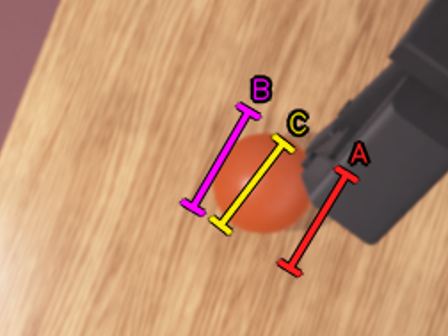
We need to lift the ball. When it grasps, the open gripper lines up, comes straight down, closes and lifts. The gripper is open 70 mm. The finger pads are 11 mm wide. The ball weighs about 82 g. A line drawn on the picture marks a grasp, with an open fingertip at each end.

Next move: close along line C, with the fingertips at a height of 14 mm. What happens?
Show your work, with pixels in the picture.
Open fingertips: (220, 225) and (283, 143)
Way in: clear.
The fingers overlap it by 50 mm from their tips.
Width at the pads: 64 mm
Once gripped, the pads press on it head-on.
Weight: about 82 g
Center of mass: (262, 183), 4 mm horizontally from the middle of where it's gripped
The pads can hold that.
Answer: It's held firmly, and lifts cleanly.
